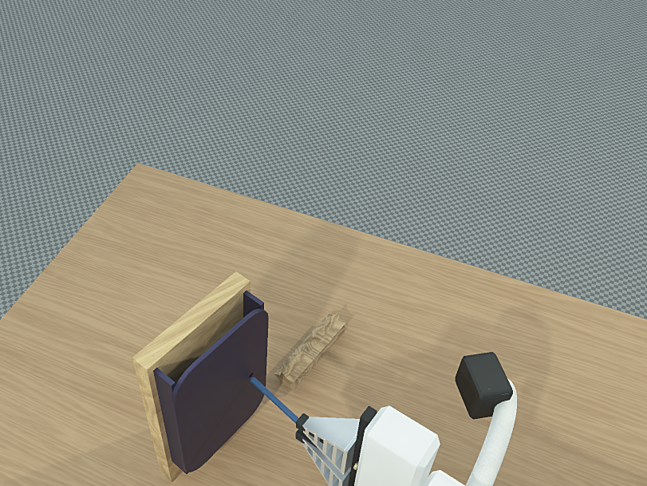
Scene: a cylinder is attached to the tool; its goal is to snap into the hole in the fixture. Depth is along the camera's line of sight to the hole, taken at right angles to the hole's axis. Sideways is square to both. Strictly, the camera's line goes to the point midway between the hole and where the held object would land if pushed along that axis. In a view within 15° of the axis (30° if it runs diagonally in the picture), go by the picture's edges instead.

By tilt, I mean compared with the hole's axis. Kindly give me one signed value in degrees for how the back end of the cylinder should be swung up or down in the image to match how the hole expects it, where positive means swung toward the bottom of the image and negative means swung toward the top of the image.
-5°
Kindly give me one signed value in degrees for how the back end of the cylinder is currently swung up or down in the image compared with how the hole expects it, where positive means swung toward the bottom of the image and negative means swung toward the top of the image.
+5°
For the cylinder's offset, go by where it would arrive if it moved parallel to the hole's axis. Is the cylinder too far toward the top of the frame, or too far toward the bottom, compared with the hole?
Too far toward the bottom
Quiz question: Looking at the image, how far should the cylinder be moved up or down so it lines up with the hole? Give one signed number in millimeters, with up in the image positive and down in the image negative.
+1.4 mm
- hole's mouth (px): (251, 375)
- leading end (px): (251, 378)
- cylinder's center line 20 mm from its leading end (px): (272, 397)
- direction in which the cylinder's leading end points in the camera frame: [-0.71, -0.58, 0.39]
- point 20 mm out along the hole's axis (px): (273, 392)
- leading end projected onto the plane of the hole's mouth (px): (249, 377)
